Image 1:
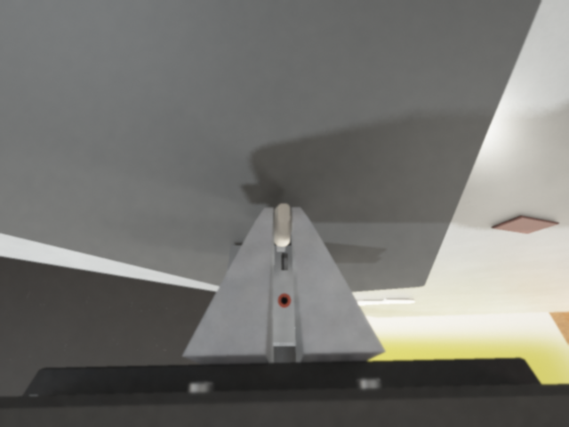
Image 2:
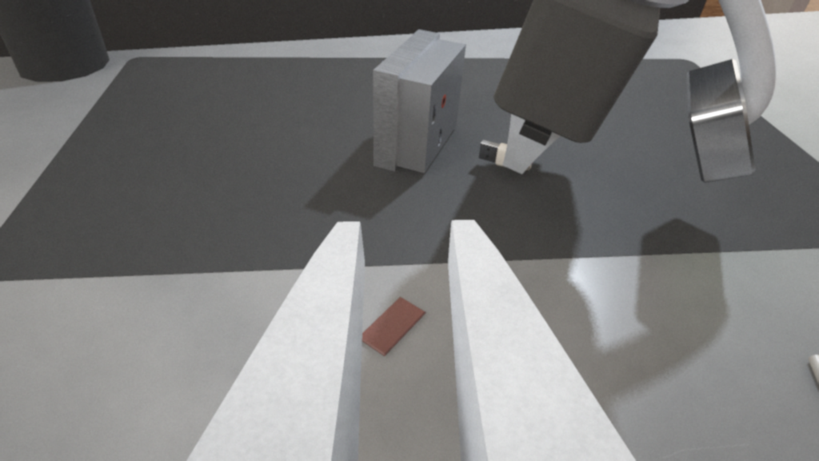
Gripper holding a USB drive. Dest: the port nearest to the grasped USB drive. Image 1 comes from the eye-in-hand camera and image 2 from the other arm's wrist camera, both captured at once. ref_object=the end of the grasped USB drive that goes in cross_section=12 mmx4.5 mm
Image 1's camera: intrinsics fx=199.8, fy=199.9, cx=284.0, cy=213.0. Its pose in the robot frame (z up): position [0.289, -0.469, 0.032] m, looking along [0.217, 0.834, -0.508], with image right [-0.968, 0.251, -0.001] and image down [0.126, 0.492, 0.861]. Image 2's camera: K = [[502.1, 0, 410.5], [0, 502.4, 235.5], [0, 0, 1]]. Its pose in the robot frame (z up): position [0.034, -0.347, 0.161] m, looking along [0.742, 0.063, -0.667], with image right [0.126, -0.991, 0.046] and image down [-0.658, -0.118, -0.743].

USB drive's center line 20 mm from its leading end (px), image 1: (282, 226)
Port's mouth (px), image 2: (440, 136)
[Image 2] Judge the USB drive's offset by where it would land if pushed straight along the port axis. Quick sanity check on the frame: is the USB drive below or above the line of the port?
Below
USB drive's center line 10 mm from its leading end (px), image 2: (495, 152)
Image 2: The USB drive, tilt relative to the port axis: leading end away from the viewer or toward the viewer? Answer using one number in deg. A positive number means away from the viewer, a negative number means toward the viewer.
3
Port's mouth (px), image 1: (284, 261)
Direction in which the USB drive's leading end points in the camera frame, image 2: [-0.91, -0.31, 0.29]
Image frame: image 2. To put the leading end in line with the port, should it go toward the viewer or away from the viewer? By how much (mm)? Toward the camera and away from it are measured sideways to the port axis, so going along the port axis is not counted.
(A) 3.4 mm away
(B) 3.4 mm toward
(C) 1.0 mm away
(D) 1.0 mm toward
B
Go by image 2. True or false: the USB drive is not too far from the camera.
False
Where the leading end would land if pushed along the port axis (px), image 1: (281, 256)
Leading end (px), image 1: (280, 241)
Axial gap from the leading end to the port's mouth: 27.4 mm
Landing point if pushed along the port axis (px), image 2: (440, 139)
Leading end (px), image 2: (480, 149)
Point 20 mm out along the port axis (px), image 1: (284, 251)
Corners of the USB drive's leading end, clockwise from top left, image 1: (276, 232), (284, 232), (284, 251), (276, 251)
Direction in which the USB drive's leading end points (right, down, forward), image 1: [-0.06, 0.50, 0.87]
